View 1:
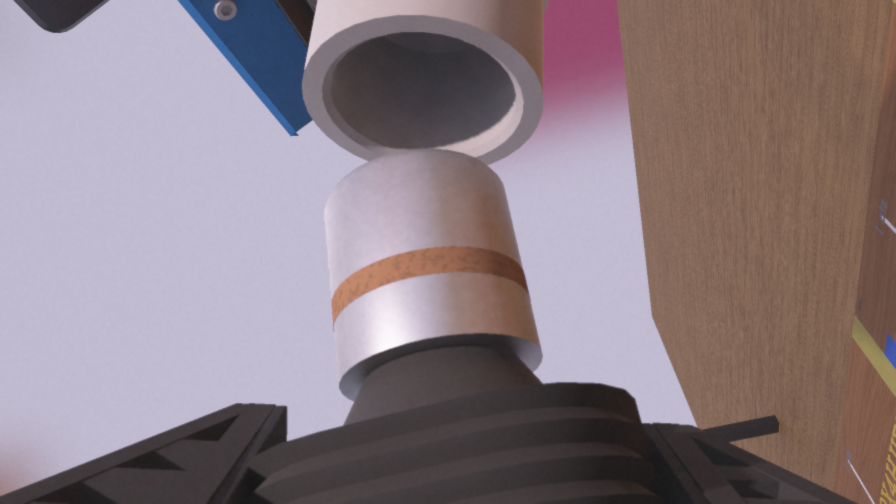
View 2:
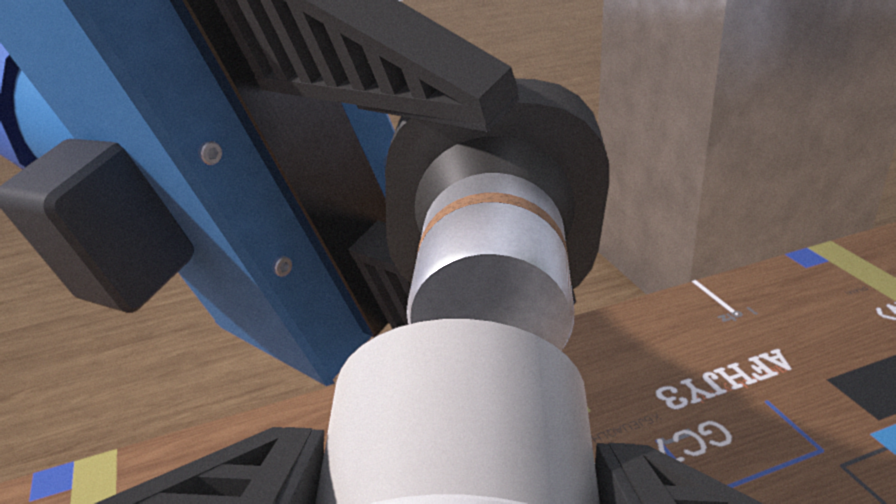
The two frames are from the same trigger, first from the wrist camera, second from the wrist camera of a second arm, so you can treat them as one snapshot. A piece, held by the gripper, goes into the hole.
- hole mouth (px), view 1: (422, 105)
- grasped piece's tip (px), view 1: (414, 202)
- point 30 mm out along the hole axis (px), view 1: (404, 302)
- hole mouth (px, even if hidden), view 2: (460, 401)
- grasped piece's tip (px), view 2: (489, 322)
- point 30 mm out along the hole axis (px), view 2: (463, 250)
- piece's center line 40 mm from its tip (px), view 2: (494, 198)
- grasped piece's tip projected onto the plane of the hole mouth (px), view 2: (490, 396)
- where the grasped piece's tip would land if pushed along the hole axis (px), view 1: (421, 125)
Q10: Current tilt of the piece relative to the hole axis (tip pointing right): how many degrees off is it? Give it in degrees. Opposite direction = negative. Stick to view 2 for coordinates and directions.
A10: -2
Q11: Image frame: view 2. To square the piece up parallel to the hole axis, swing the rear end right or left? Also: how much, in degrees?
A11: left, 2 degrees
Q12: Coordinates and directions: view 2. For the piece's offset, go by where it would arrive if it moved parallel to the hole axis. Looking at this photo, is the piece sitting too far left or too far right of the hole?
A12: It's sitting too far right.
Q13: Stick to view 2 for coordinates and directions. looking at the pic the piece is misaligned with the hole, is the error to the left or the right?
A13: to the right
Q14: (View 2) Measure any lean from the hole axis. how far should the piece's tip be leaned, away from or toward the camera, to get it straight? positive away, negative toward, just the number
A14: +12°
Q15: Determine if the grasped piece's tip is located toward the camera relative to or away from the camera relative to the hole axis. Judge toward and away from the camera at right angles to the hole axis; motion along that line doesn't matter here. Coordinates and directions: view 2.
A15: toward
